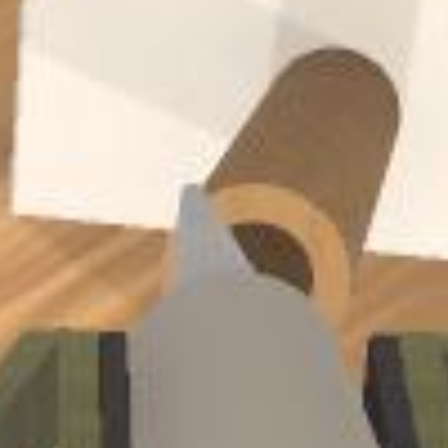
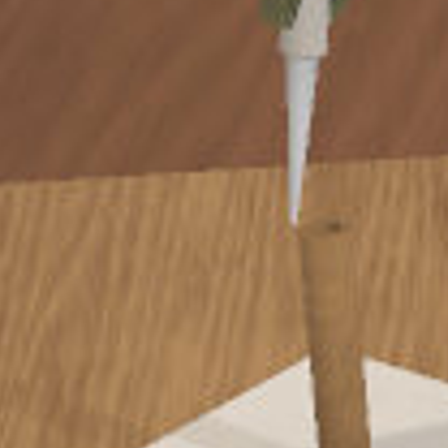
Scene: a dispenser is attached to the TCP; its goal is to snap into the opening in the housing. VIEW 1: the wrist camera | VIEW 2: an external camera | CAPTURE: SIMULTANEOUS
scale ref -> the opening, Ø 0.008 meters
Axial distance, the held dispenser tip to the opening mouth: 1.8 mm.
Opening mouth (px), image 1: (254, 278)
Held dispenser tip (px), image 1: (192, 193)
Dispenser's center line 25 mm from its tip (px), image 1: (214, 293)
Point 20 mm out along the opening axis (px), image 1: (219, 353)
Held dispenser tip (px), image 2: (293, 222)
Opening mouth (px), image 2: (325, 228)
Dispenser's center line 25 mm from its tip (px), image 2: (299, 119)
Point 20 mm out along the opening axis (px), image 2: (318, 149)
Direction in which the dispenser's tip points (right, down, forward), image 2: [-0.08, 0.94, 0.32]
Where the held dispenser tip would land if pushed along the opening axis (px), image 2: (294, 229)
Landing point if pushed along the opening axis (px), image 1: (195, 188)
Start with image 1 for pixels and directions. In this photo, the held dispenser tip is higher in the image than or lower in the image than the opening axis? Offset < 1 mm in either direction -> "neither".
Higher
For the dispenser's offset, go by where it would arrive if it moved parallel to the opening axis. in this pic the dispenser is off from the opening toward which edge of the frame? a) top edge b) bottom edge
a
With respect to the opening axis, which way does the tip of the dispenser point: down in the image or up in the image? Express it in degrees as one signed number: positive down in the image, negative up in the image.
-2
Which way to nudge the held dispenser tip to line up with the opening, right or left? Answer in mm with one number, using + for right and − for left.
4.1
